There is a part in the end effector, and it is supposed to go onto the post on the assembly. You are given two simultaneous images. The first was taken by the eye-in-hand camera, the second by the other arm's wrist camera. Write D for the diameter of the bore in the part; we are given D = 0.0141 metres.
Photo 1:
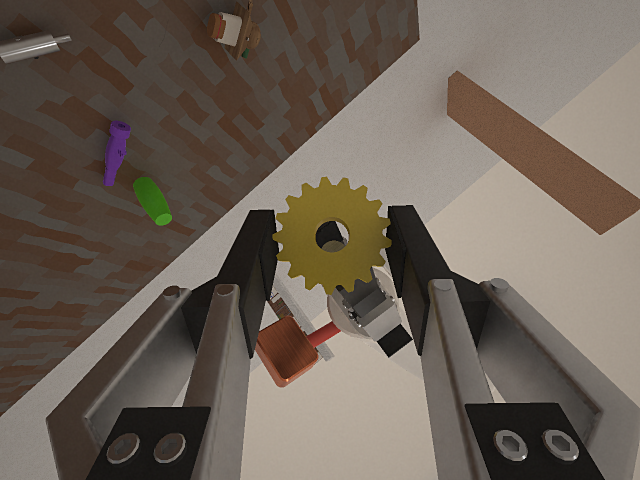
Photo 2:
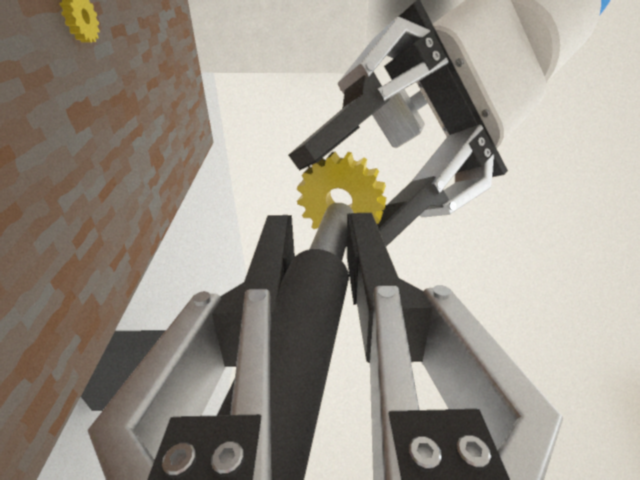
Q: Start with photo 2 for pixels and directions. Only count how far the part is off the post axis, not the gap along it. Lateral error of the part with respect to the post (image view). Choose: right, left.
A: Left

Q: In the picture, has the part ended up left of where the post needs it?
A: Yes

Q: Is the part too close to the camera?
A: No.

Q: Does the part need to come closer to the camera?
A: Yes.

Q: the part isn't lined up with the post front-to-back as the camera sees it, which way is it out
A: back, away from the camera

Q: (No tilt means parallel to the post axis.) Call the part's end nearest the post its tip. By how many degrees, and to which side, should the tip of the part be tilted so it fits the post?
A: 4° to the right
